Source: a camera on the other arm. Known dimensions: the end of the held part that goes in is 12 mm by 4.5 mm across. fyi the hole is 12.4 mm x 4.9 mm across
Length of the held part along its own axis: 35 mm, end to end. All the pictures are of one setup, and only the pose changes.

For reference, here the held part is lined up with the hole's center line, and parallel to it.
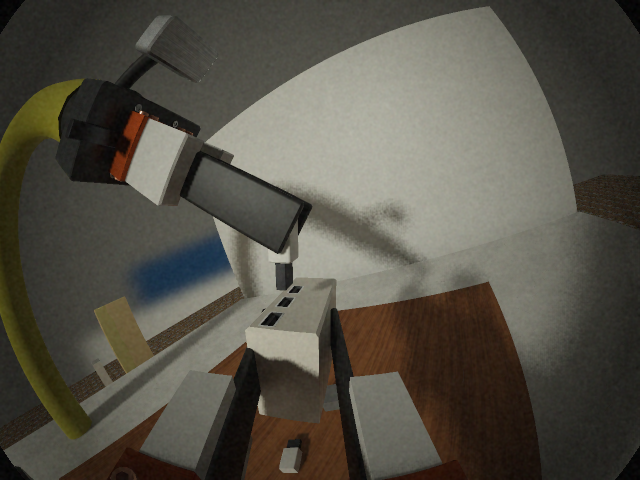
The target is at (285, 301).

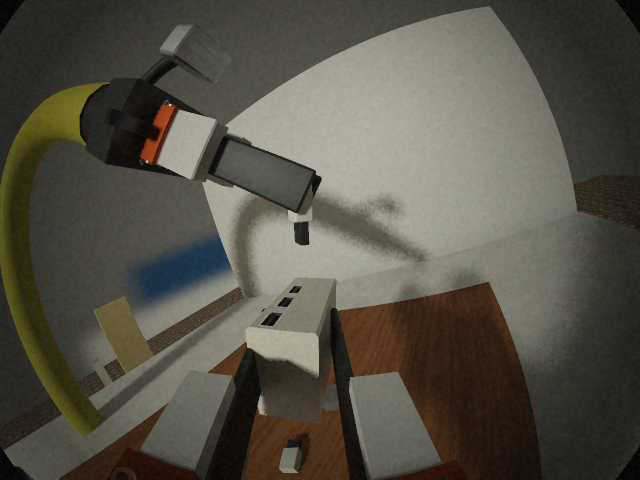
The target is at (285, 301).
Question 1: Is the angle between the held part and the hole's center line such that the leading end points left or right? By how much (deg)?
2.7° right

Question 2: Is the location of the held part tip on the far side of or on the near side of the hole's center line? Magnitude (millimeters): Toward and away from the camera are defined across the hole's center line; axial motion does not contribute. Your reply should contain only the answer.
23.7 mm to the far side

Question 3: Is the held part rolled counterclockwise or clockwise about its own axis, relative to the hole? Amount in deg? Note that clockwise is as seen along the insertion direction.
30.2° counterclockwise
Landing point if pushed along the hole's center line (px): (302, 286)
